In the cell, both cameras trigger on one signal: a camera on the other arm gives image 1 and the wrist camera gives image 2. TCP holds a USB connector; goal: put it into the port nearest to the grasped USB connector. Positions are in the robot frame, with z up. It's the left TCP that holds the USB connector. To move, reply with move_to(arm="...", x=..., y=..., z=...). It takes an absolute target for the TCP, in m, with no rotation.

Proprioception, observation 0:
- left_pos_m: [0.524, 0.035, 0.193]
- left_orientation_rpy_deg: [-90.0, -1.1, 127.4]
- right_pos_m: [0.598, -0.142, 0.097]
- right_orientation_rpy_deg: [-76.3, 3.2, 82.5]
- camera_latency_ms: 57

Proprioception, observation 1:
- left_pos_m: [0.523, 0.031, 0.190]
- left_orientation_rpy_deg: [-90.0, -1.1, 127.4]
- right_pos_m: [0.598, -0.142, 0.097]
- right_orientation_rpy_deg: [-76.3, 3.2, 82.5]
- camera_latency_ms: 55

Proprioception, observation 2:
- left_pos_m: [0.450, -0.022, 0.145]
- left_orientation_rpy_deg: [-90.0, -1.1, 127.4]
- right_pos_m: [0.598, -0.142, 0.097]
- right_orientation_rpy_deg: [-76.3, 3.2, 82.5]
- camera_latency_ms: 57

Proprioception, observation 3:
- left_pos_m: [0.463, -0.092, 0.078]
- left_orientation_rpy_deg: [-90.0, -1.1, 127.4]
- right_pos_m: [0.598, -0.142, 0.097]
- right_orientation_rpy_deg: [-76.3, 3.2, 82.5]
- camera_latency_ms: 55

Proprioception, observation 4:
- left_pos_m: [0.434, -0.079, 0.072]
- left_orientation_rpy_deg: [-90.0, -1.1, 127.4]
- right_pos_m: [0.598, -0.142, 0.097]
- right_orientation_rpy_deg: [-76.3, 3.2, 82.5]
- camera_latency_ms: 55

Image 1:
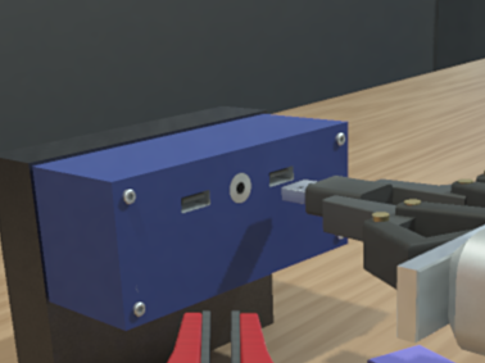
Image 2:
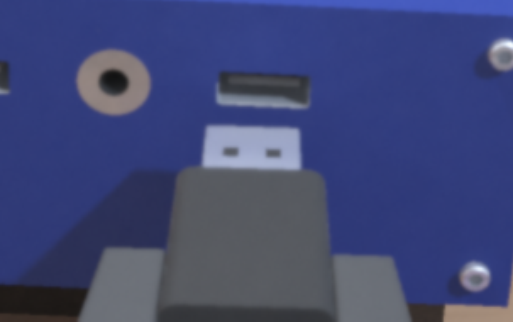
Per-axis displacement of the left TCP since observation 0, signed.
[-0.090, -0.114, -0.121]

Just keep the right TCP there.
move_to(arm="right", x=0.598, y=-0.142, z=0.097)
